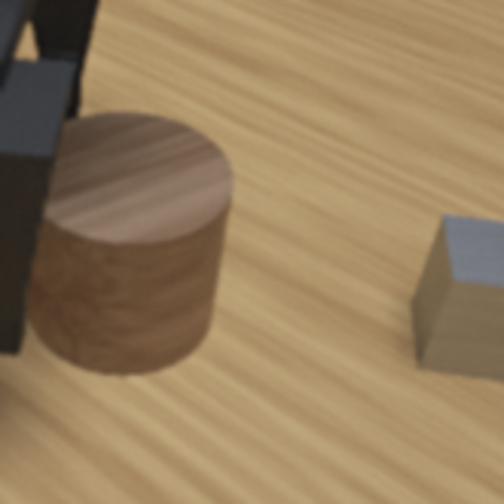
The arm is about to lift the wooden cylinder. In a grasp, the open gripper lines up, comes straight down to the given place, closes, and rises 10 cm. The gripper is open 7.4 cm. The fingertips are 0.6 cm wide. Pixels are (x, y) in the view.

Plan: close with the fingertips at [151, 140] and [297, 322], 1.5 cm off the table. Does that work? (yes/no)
no
